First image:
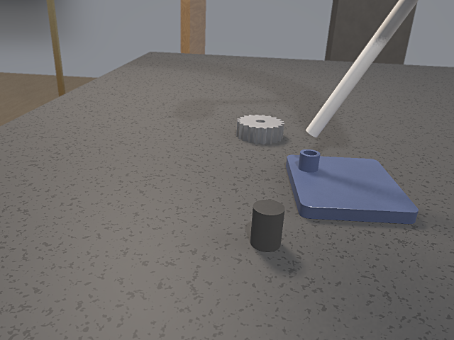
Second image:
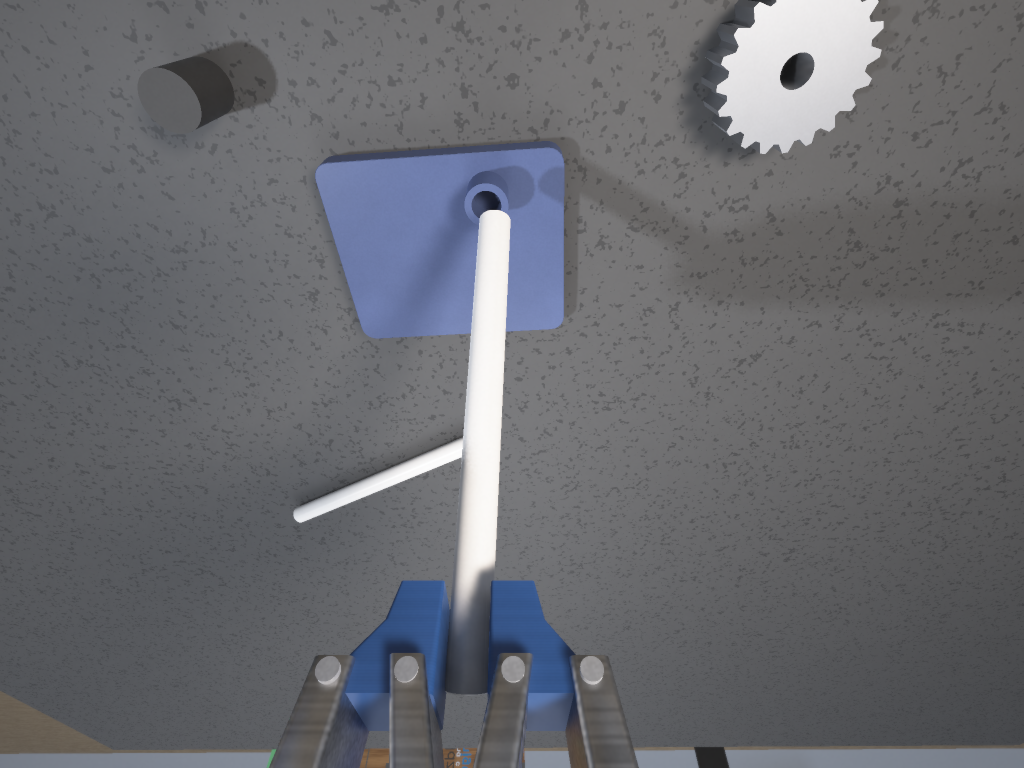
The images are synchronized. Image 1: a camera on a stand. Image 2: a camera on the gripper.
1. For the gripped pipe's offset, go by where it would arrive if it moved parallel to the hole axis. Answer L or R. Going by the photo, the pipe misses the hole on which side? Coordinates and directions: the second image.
R

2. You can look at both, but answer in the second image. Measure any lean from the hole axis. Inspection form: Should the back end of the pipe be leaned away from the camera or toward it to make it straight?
The back end should be leaned 27° toward the camera.
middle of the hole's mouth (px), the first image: x=310, y=152
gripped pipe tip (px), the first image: x=311, y=133
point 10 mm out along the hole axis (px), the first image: x=311, y=140
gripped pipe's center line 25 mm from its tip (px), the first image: x=330, y=106
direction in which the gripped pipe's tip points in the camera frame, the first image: [-0.49, 0.76, 0.42]
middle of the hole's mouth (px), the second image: x=486, y=205
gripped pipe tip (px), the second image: x=495, y=220
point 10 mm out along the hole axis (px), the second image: x=485, y=216
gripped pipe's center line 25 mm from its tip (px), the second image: x=491, y=284
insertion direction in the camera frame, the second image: [0.00, -0.65, 0.76]
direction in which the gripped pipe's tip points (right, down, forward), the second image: [0.03, -0.92, 0.38]
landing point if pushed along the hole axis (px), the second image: x=496, y=204
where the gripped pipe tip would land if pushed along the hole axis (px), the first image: x=309, y=151
